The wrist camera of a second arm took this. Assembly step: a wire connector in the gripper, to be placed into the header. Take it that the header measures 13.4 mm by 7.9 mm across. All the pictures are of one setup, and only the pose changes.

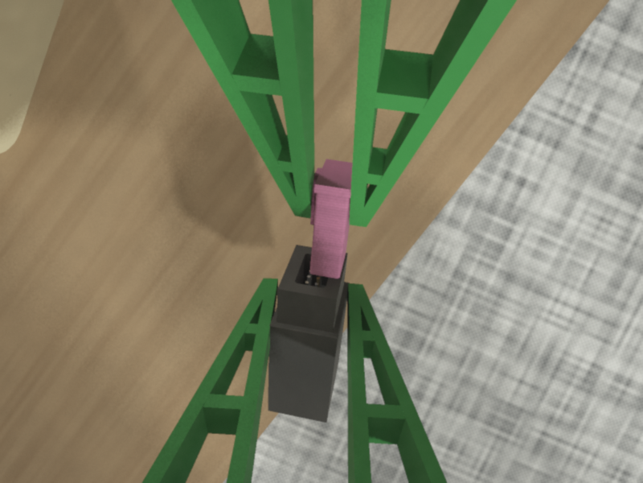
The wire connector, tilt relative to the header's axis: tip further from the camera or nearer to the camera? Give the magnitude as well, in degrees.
0°
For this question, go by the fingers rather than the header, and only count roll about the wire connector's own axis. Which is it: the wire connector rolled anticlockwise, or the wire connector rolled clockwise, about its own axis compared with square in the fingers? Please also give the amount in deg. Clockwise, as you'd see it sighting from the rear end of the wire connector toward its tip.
0°
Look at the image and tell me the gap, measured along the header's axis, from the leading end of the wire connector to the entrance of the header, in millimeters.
2.3 mm

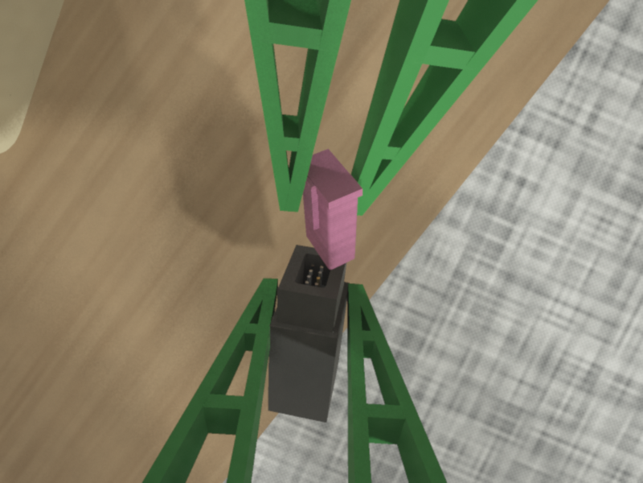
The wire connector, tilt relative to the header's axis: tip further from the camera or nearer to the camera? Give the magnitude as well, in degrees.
further, 19°
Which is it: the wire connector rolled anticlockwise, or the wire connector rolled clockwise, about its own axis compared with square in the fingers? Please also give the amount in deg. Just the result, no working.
anticlockwise, 23°
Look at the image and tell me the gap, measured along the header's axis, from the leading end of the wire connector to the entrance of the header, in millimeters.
6.5 mm

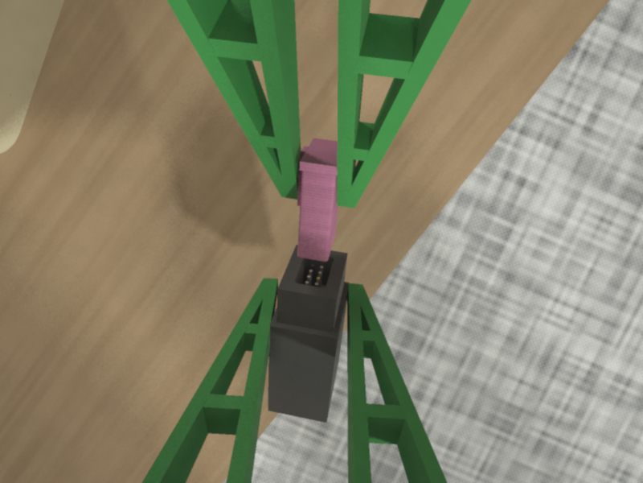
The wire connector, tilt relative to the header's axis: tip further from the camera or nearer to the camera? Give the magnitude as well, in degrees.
0°
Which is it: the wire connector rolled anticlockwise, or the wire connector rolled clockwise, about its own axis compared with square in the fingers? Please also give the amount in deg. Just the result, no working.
0°
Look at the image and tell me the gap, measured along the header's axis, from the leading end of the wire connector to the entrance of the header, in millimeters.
7.6 mm

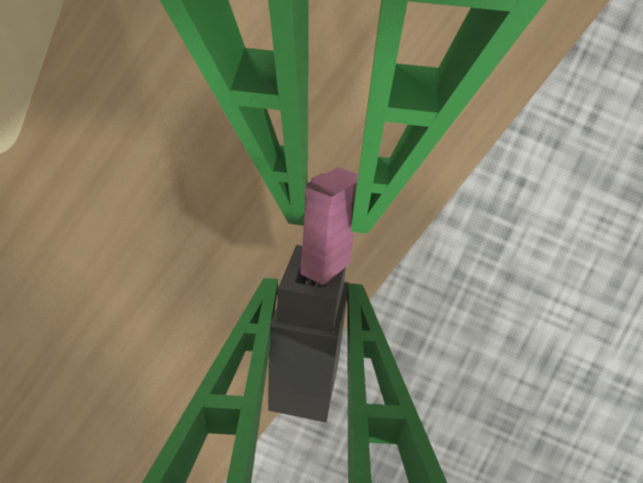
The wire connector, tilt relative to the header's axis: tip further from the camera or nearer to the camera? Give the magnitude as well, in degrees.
0°
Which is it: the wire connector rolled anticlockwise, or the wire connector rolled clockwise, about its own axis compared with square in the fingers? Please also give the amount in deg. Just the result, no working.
clockwise, 28°
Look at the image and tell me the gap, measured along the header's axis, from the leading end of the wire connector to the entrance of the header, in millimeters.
0.2 mm

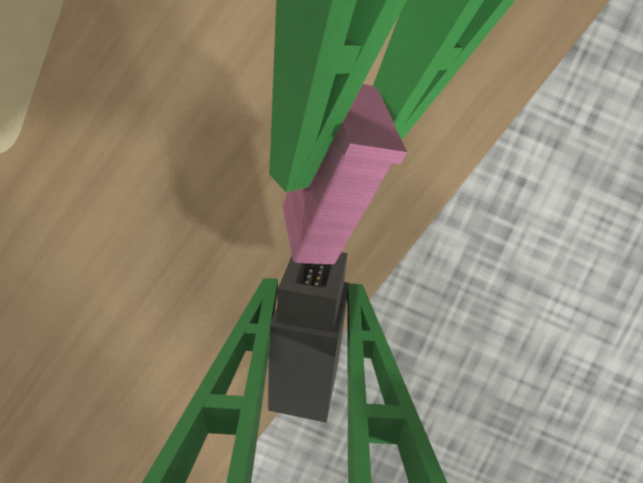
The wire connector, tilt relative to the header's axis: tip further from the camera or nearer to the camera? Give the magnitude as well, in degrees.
further, 14°
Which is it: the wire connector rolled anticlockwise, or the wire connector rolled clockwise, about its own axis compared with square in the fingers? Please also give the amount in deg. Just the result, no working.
clockwise, 27°
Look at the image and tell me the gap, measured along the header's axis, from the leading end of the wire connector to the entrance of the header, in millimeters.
29.3 mm

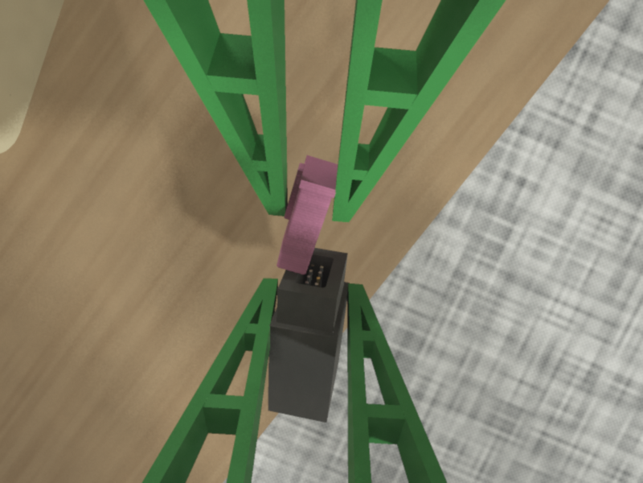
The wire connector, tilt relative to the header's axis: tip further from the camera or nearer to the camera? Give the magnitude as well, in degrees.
0°
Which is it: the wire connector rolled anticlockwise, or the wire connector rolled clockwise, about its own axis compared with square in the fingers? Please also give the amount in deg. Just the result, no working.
0°
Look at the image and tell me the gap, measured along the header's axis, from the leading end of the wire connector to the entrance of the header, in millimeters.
2.5 mm
